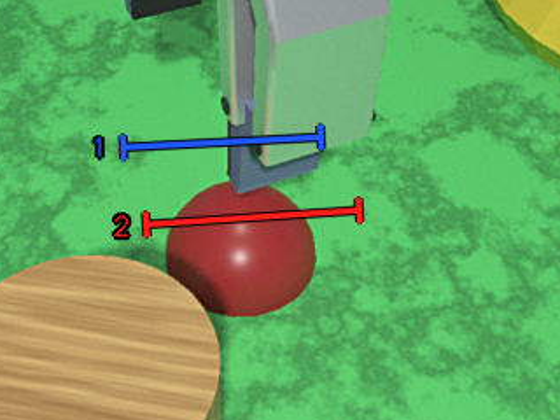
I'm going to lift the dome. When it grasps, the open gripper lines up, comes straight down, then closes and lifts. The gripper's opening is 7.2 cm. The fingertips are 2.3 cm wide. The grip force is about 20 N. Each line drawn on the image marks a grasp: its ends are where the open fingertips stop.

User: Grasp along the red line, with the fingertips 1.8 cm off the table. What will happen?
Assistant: It slips out of the fingers as they lift.
